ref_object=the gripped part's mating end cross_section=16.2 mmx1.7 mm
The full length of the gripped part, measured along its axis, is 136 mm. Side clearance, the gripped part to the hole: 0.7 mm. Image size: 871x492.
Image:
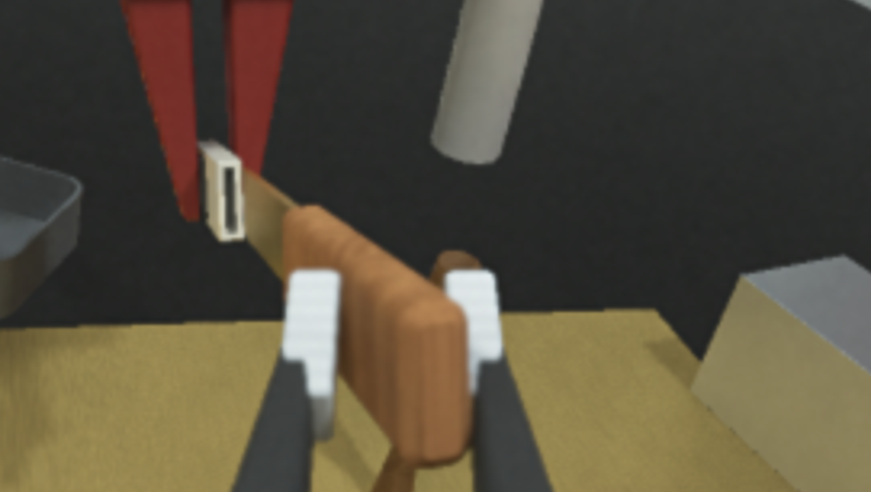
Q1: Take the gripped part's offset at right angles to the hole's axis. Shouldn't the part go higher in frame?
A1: No

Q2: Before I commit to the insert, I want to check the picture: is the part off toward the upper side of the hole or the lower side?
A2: It's off toward the upper side in the picture.

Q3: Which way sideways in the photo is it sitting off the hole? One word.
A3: right

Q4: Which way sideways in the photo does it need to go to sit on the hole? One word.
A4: left

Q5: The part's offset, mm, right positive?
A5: 1.4 mm
